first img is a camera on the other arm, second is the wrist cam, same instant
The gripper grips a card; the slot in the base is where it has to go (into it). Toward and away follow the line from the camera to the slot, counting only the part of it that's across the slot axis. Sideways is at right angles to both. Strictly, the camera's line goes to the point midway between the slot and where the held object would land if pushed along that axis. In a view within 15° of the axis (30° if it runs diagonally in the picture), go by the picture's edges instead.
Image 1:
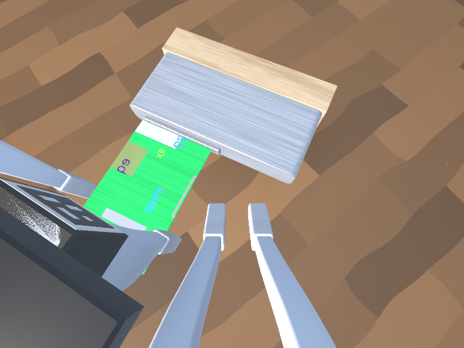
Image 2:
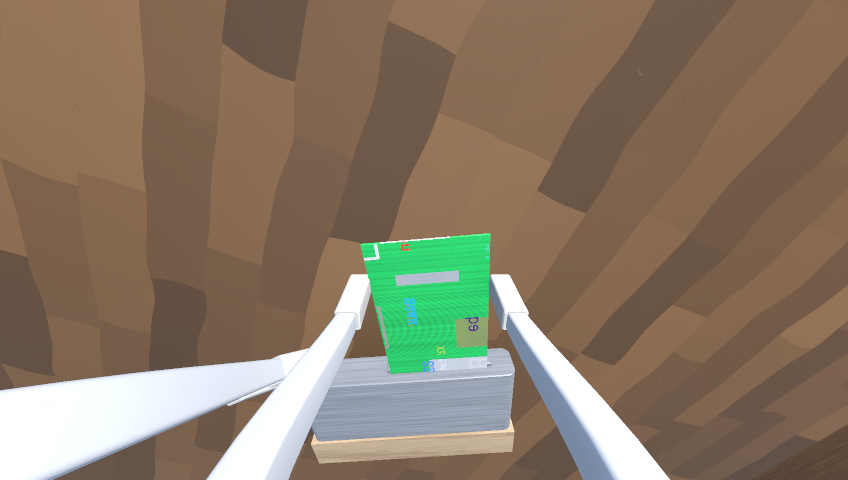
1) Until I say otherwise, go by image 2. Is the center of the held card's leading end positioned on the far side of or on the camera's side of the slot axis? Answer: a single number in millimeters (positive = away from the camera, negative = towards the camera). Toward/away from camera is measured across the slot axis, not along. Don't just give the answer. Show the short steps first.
Image 2: tip at x=438, y=370, slot at x=438, y=360
Image 1: tip at x=176, y=134, slot at x=181, y=136
Let g be the gap along the axis, d the offset away from image 2's camera, and s the offset to the right in image 2
s ≈ -0.4 mm
In image 2 it looks -5.0 mm out along the axis: 0.64 g + 0.76 d = -5.0
In image 1 it looks 0.3 mm out along the axis: 0.95 g + 0.28 d + 0.12 s = 0.3
Solving: g = 3.1 mm, d = -9.2 mm
Answer: -9.2
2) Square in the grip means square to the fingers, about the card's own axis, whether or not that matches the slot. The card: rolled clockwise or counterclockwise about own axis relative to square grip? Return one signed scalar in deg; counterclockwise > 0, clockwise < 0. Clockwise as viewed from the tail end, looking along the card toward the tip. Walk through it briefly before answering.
Across its tip, its midline runs from x=393, y=373 to x=484, y=367
Square in the fingers, that would run from x=393, y=373 to x=484, y=367
So it's rolled about 0°
Answer: 0
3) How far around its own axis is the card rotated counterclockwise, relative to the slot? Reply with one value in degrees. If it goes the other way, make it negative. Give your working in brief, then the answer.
Across its tip, its midline runs from x=393, y=373 to x=484, y=367
Matched to the slot, that would run from x=393, y=374 to x=484, y=366
So it's rolled about 1° clockwise
Answer: -1
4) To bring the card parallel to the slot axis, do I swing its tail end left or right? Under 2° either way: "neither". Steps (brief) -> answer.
Tip at x=438, y=370
50 mm back along its center line: x=431, y=303
If it were straight, that would be at x=433, y=300
The difference has a component of 1.8 px left
At about 2.08 px/mm, that's 1.8 / 2.08 = 0.9 mm
Its tail end leans asin(0.9 / 50) = 1° that way, so its tip points right
Answer: neither
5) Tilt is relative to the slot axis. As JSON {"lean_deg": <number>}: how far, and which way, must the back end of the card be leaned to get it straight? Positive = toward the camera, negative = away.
{"lean_deg": -3}
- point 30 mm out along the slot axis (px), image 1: x=160, y=172
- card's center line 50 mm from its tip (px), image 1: x=137, y=198
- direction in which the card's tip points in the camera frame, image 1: [0.42, -0.85, 0.32]
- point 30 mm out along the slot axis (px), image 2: x=435, y=322
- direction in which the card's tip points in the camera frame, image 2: [0.09, 0.86, 0.50]
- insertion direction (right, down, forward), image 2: [0.08, 0.89, 0.46]
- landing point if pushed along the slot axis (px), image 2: x=438, y=374
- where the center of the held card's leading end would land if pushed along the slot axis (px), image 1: x=178, y=131
